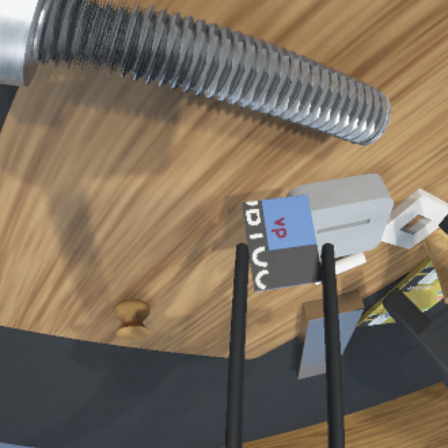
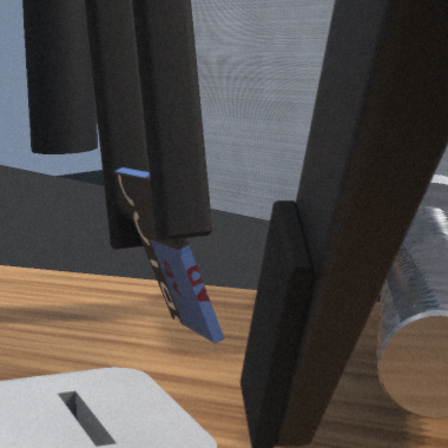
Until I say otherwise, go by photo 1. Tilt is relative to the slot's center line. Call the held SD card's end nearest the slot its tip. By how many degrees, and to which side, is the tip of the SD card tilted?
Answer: 9° to the right

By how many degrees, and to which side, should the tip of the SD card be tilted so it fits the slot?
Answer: 9° to the left

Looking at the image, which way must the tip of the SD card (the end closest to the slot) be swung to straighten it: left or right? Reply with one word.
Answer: left

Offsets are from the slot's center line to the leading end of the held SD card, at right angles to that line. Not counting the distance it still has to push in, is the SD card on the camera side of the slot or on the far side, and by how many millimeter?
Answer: On the camera side, 37.6 mm.

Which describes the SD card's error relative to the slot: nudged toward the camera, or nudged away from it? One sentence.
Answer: It's nudged toward the camera.

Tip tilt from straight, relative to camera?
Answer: 18° toward the camera.

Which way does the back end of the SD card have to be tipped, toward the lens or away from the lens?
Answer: Toward the lens

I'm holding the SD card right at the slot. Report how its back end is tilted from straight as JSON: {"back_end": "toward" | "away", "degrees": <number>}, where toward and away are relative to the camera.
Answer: {"back_end": "away", "degrees": 18}

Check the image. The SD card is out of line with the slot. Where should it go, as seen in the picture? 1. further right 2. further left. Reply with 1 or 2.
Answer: 1

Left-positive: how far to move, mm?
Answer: -22.1 mm
